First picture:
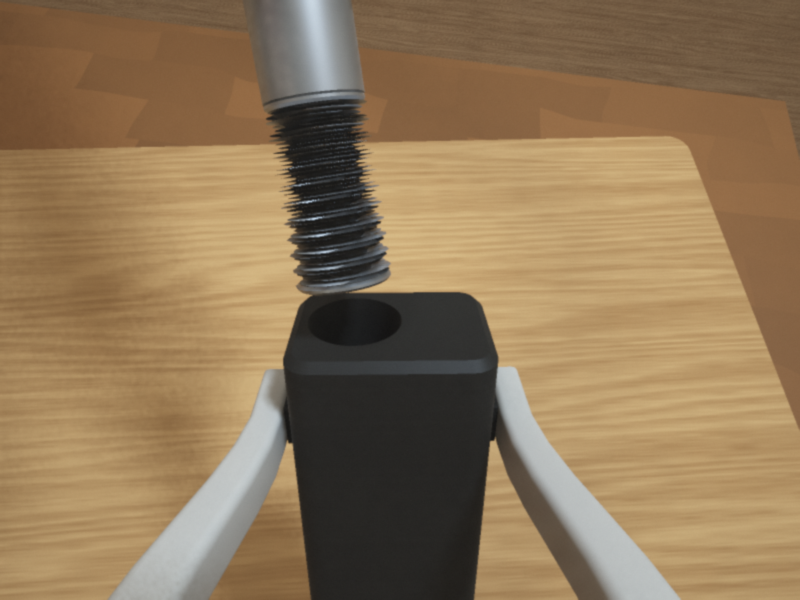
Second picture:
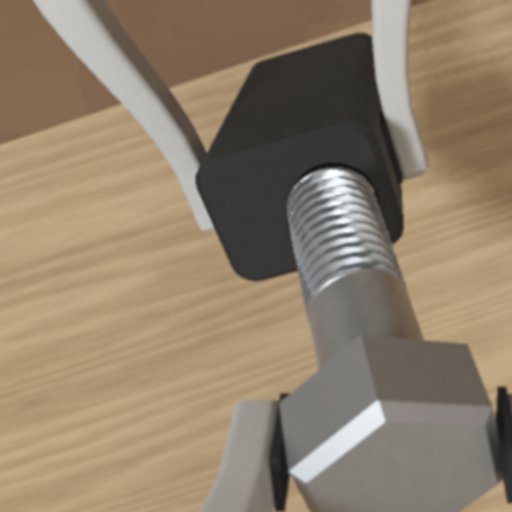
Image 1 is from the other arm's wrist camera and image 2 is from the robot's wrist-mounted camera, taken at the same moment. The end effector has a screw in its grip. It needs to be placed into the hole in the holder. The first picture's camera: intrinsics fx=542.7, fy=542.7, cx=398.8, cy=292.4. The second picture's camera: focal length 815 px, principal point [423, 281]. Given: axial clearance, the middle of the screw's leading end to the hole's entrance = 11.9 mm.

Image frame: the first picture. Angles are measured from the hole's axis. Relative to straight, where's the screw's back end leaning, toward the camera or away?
It's leaning away from the camera.
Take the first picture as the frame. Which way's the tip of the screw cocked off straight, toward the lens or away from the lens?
Toward
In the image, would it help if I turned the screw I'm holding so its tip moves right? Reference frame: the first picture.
No
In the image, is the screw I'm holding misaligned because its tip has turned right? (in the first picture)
Yes
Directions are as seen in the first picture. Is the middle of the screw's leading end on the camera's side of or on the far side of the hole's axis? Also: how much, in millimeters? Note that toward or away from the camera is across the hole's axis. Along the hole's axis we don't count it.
camera's side, 5 mm
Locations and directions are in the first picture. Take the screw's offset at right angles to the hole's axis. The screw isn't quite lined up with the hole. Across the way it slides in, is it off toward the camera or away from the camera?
toward
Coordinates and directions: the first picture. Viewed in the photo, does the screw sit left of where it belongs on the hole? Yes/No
Yes
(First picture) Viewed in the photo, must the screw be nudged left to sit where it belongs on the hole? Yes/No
No
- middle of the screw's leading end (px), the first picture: [345, 283]
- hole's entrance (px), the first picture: [354, 320]
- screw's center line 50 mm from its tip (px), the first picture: [300, 19]
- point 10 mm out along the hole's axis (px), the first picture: [353, 280]
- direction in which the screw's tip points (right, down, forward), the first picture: [0.14, 0.96, 0.24]
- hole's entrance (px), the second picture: [335, 204]
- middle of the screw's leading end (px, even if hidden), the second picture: [330, 203]
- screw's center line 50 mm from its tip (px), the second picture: [374, 364]
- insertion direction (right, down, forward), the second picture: [-0.05, -0.49, 0.87]
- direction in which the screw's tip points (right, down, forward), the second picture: [-0.24, -0.63, 0.74]
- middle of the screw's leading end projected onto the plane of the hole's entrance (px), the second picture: [333, 183]
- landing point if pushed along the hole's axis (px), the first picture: [347, 332]
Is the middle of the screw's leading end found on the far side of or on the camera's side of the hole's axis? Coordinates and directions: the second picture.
camera's side
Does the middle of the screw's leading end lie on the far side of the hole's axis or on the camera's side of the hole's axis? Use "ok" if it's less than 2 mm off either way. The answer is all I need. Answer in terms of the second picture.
camera's side
